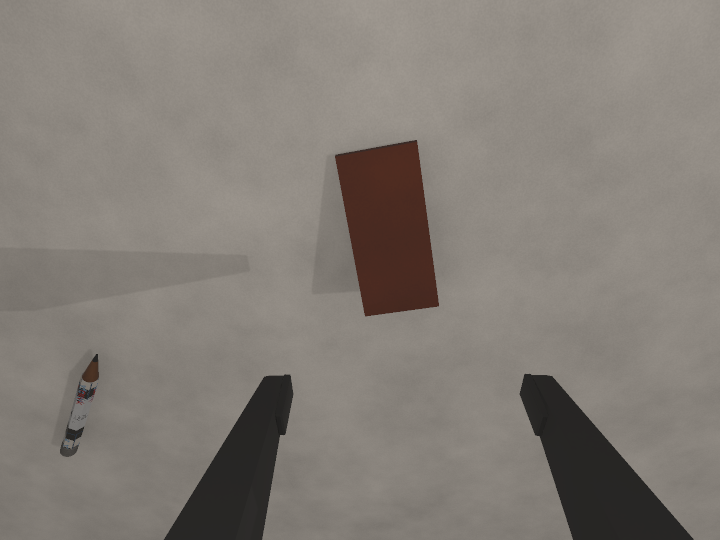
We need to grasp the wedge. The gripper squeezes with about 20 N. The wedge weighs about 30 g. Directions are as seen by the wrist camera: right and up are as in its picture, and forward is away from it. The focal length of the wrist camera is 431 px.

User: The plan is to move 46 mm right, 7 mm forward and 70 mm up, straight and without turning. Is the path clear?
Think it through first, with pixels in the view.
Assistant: Path of the gripper's tip: (405, 383) to (541, 168)
Height above the table: 88 mm to 44 mm
Nothing is in the way.
Answer: Yes.

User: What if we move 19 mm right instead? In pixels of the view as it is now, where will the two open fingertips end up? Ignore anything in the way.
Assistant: (351, 383) and (581, 383)

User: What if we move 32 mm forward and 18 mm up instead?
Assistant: (304, 318) and (491, 316)
